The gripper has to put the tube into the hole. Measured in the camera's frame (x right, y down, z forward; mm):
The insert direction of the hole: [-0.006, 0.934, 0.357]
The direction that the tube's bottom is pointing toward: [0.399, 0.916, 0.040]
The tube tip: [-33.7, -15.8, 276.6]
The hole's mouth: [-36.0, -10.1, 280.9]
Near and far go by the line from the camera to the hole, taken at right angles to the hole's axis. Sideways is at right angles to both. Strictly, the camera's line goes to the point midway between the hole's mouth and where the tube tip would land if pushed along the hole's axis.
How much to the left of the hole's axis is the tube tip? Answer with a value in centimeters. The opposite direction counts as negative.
-0.20
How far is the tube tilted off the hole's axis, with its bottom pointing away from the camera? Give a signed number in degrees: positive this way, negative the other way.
-21
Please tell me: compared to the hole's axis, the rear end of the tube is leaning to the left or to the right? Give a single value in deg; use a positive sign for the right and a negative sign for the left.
-21
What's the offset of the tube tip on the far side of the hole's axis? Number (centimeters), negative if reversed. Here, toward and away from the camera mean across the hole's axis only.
-0.23
